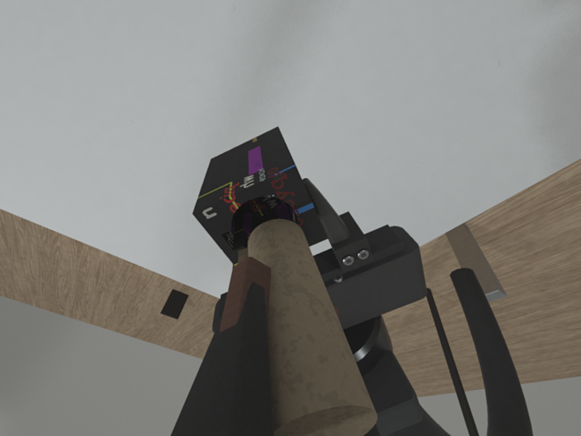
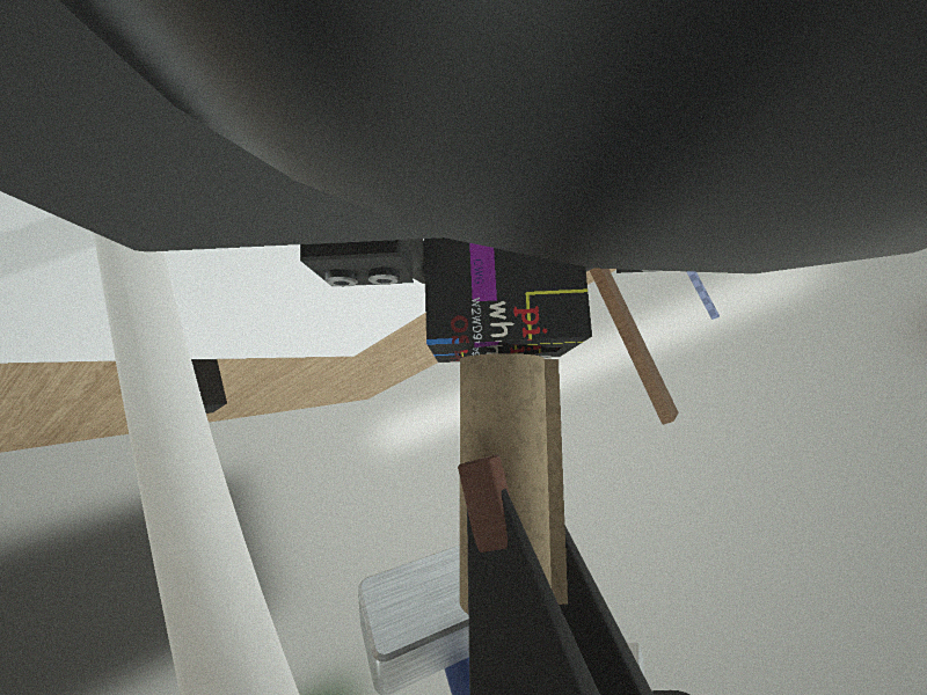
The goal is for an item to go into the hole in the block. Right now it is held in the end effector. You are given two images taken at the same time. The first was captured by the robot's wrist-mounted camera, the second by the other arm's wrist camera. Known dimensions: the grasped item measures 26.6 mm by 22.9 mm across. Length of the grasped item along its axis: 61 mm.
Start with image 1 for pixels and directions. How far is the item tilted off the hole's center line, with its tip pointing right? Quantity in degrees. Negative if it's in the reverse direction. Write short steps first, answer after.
Tip at (276, 243)
50 mm back along its center line: (307, 374)
If it were straight, that would be at (298, 378)
The difference has a component of 8.8 px right
At about 4.33 px/mm, that's 8.8 / 4.33 = 2.0 mm
Its tail end leans asin(2.0 / 50) = 2° that way, so its tip points left
Answer: -2
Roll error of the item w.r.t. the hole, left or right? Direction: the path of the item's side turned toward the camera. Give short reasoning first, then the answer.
Across its tip, its midline runs from (245, 254) to (308, 232)
Matched to the hole, that would run from (247, 257) to (307, 229)
So it's rolled about 7° right
Answer: Right
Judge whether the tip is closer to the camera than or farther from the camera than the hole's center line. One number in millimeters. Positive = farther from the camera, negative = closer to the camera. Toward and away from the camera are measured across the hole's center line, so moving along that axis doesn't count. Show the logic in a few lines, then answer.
Image 1: tip at (276, 243), hole at (265, 226)
Image 2: tip at (501, 359), hole at (502, 352)
Let g be the gap along the axis, d the offset away from image 1's camera, and s the offset to the right in image 1
s ≈ 3.6 mm
In image 1 it looks 7.4 mm out along the axis: 0.57 g + 0.82 d - 0.03 s = 7.4
In image 2 it looks 2.0 mm out along the axis: 0.99 g - 0.13 d - 0.06 s = 2.0
Solving: g = 3.2 mm, d = 7.0 mm
Answer: 7.0
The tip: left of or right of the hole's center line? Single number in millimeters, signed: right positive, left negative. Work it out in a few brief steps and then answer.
Tip at (276, 243), hole at (265, 226)
Gap along the axis ≈ 3.1 mm
Pushed straight in, it lands at (276, 238)
Its miss has a component of 9.0 px right
Scale that way ≈ 2.51 px/mm
Offset = 9.0 / 2.51 = 3.6 mm
Answer: 3.6
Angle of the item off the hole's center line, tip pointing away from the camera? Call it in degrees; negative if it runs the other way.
1
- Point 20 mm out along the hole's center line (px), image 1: (269, 261)
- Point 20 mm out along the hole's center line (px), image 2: (506, 421)
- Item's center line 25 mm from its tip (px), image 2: (502, 453)
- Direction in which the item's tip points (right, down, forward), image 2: [0.00, -0.99, 0.16]
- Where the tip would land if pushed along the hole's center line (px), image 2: (500, 348)
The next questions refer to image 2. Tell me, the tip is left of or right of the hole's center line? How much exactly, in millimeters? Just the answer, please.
Left, 0.4 mm
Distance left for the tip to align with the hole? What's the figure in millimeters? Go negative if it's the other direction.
-0.4
